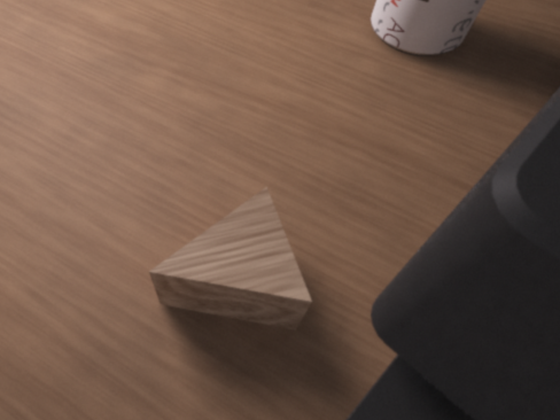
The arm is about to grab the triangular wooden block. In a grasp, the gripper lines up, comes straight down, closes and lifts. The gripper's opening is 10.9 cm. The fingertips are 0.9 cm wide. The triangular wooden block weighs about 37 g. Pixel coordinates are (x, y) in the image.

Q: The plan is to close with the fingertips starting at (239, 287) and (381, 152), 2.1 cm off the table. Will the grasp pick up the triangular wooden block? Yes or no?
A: No
